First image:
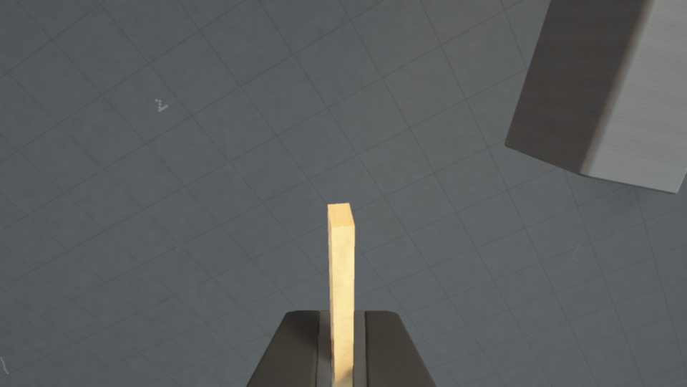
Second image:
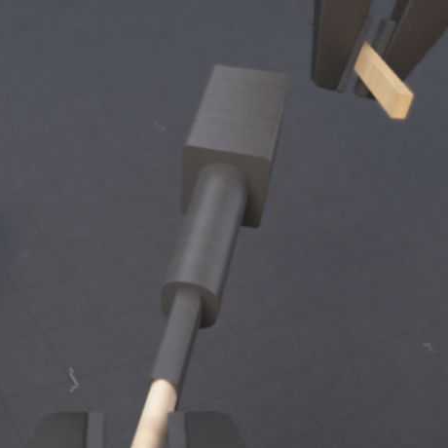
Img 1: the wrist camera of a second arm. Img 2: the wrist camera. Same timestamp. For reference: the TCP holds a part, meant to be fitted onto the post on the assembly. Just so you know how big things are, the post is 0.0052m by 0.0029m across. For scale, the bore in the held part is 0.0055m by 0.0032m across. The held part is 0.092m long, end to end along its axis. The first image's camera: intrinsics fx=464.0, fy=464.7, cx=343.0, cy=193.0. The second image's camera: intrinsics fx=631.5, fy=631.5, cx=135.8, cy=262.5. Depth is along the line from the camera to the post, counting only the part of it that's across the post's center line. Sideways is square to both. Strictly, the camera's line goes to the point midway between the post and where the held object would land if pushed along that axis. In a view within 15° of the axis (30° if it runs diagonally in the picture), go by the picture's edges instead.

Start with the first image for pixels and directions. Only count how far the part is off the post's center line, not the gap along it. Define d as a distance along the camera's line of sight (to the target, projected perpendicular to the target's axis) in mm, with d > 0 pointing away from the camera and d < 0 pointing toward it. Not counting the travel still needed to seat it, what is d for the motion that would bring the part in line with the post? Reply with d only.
-14
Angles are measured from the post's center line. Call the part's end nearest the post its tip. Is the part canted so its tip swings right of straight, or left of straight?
Left
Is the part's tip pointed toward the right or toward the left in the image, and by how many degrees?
Toward the left, 8°
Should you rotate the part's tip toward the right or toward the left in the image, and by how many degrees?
Toward the right, 8°
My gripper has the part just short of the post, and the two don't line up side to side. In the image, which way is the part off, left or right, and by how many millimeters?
Right, 30 mm
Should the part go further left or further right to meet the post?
left
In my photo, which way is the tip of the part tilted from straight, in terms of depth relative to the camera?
Toward the camera
